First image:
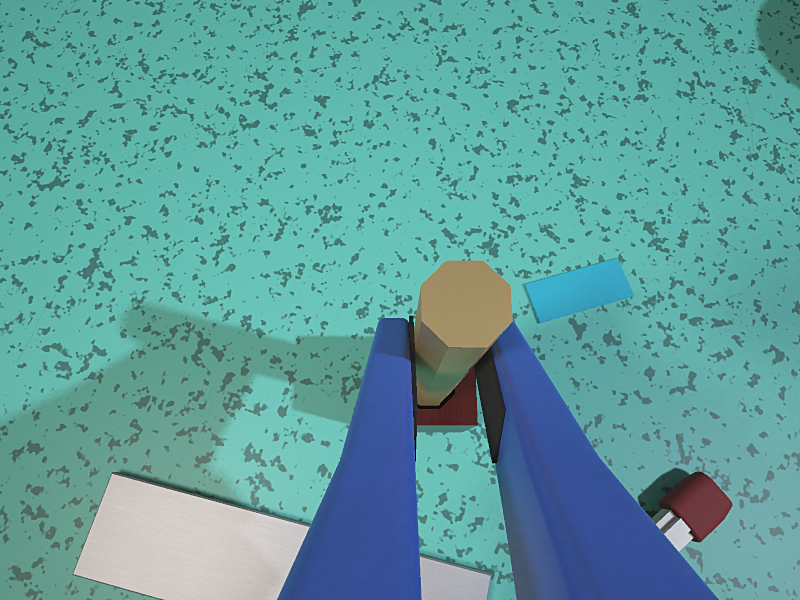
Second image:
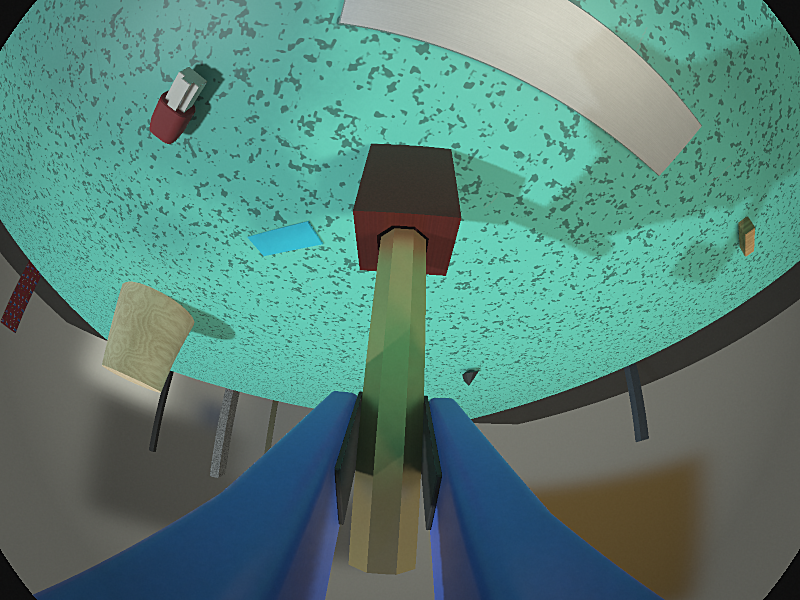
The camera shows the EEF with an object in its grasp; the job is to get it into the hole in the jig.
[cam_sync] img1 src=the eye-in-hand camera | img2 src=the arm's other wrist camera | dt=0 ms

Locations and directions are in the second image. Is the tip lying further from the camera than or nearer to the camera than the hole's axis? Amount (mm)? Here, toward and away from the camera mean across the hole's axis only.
0 mm
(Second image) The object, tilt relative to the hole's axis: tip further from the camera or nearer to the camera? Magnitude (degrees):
0°
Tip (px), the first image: (428, 382)
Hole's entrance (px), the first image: (429, 383)
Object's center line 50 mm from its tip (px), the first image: (442, 353)
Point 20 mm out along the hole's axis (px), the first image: (433, 373)
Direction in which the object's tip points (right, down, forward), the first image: [-0.01, 0.29, 0.96]
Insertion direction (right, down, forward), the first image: [-0.01, 0.29, 0.96]
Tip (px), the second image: (403, 244)
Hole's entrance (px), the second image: (402, 244)
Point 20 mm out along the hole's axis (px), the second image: (399, 295)
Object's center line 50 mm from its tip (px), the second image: (393, 398)
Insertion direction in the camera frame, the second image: [0.05, -0.85, 0.52]
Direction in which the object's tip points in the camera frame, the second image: [0.06, -0.85, 0.53]
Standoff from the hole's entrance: 0 mm
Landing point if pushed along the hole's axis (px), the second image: (403, 244)
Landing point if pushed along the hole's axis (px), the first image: (428, 382)
